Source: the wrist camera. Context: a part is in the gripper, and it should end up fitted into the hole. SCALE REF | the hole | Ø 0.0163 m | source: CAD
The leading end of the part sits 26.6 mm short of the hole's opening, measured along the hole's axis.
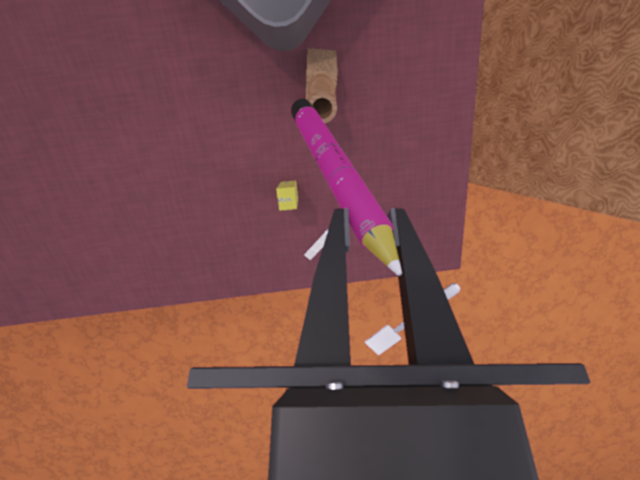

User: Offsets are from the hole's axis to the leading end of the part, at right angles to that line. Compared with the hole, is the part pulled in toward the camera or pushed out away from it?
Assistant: Pulled in
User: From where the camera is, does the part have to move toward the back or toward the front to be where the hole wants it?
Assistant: back
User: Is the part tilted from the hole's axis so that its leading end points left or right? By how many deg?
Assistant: left, 16.4°
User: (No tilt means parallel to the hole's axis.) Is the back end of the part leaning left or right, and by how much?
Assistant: Right, 16.4°
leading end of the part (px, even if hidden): [301, 109]
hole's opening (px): [322, 108]
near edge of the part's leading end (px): [301, 99]
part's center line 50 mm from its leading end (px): [323, 147]
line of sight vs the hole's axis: 23.5°
